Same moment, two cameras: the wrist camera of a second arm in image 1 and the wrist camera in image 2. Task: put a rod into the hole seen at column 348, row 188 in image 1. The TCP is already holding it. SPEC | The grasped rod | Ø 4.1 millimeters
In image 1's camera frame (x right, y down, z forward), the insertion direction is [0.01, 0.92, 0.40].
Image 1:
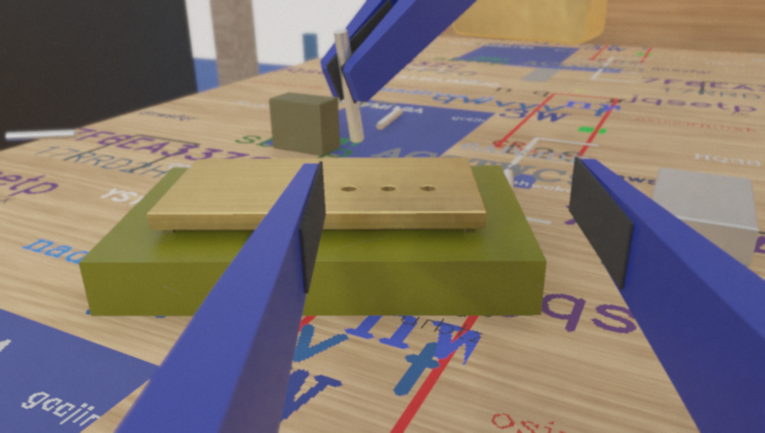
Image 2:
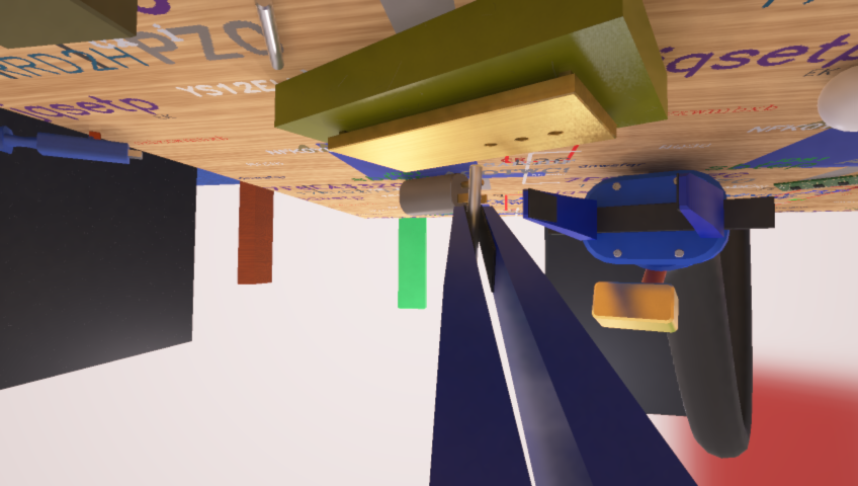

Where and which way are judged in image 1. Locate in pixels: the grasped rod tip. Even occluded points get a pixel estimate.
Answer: [357, 140]
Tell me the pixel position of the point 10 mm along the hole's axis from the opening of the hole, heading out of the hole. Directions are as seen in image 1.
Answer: [347, 155]
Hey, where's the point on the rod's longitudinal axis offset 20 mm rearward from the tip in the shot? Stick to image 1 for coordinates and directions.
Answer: [347, 76]
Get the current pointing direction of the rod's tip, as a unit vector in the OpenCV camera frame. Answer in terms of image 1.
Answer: [0.12, 0.87, 0.48]
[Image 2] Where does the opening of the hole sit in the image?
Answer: [491, 145]
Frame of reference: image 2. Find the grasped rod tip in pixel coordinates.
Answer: [476, 165]
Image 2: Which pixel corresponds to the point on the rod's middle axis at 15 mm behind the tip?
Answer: [473, 211]
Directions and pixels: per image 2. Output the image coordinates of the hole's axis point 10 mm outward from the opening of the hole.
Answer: [491, 173]
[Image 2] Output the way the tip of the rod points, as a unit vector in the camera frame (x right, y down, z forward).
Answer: [0.04, -0.99, -0.09]
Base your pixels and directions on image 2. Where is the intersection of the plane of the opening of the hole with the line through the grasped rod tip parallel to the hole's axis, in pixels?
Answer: [476, 133]
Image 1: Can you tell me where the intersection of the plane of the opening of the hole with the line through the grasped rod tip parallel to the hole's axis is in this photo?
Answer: [358, 171]
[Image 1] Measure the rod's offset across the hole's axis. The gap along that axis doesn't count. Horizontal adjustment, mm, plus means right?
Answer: -3 mm
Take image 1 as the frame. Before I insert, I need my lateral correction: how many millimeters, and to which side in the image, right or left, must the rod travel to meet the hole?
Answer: 3 mm, left
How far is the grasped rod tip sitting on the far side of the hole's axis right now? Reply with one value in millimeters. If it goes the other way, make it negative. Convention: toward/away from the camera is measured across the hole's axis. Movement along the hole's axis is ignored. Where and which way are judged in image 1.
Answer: 14
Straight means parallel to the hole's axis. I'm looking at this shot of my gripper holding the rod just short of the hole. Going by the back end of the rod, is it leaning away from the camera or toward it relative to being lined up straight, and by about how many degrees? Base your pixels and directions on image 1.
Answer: Toward the camera, 5°
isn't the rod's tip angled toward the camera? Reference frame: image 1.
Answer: no
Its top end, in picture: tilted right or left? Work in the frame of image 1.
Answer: left
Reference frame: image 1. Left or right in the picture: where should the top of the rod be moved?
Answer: Right
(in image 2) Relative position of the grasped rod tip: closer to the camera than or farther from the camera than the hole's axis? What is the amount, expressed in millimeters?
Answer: 13 mm closer
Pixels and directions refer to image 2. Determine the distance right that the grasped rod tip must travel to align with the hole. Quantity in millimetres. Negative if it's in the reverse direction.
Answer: 5
